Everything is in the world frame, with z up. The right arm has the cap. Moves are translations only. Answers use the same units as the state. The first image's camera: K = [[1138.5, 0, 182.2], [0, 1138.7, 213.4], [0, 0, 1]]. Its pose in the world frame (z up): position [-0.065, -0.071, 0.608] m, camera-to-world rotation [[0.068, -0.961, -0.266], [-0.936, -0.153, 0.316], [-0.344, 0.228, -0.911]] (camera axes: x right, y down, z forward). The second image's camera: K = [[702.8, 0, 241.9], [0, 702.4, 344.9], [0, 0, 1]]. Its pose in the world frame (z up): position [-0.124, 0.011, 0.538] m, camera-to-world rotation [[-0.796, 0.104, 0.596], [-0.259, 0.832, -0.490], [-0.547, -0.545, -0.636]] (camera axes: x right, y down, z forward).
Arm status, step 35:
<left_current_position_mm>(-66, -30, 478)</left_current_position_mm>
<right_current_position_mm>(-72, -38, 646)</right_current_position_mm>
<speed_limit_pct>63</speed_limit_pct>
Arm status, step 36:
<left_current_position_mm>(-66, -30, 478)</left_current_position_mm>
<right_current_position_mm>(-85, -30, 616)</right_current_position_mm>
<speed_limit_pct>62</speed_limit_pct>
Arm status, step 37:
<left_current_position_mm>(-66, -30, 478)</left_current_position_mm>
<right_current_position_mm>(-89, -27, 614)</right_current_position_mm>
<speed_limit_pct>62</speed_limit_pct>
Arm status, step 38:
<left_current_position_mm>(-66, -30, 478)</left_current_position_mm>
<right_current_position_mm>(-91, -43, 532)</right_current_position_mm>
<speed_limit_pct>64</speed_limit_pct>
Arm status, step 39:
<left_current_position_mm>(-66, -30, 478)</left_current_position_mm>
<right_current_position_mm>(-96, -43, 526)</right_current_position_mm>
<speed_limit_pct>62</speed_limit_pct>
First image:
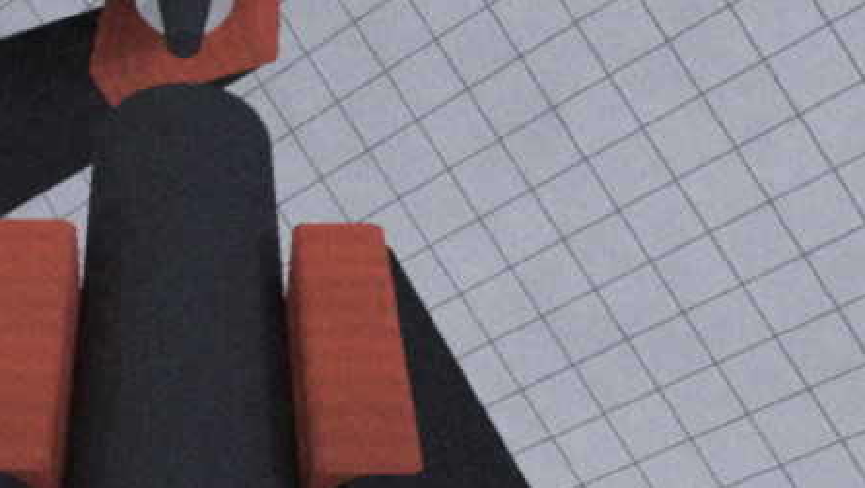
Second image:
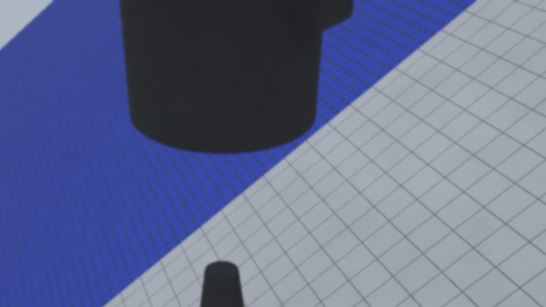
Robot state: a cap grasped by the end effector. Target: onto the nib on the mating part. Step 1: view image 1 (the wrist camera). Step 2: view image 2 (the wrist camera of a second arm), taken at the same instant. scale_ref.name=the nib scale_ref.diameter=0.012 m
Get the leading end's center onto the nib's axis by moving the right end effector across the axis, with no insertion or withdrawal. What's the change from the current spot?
(0, 0, 0)
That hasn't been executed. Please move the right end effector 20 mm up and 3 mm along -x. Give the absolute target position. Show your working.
Now at (-96, -43, 526)
Move by (-3, 0, 20)
x: -96 - 3 = -99
y: -43 + 0 = -43
z: 526 + 20 = 546
Final answer: (-99, -43, 546)
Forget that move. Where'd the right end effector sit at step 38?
(-91, -43, 532)
